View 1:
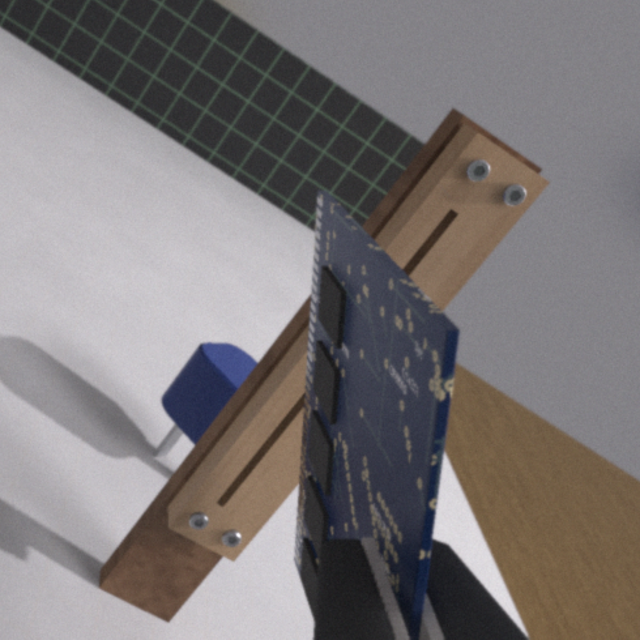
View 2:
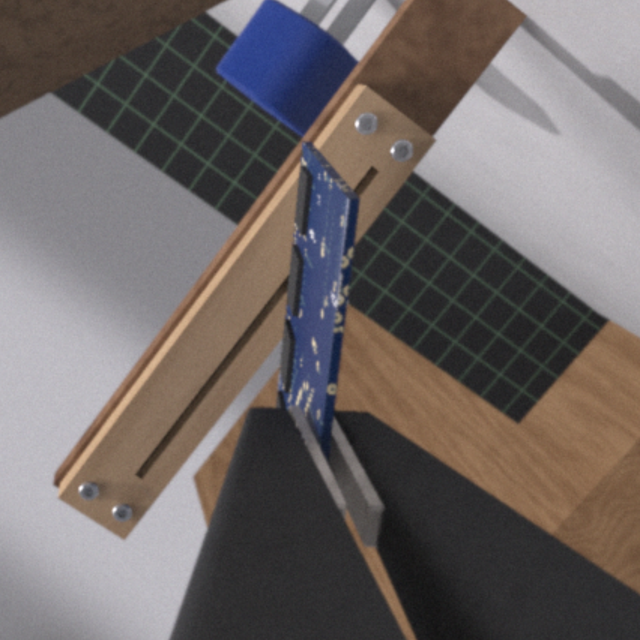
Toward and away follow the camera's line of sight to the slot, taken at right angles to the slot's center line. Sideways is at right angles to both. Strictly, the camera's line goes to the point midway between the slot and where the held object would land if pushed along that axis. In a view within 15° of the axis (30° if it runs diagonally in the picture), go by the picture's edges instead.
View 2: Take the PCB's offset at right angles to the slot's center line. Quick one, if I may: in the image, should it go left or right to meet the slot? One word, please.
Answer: left
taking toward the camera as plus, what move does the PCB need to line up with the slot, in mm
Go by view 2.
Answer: +3.3 mm
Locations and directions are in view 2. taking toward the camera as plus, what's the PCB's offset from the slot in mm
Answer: -3.3 mm
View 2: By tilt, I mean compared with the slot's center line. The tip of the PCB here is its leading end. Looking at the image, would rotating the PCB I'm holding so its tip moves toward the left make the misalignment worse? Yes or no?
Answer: No
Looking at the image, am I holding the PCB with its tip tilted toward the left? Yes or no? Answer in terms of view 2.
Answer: No
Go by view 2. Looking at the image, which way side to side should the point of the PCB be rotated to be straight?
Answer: Left
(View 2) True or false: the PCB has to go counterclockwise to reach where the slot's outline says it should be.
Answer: False.
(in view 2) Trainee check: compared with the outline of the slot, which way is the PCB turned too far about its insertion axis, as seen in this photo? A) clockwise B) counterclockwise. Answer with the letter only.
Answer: B
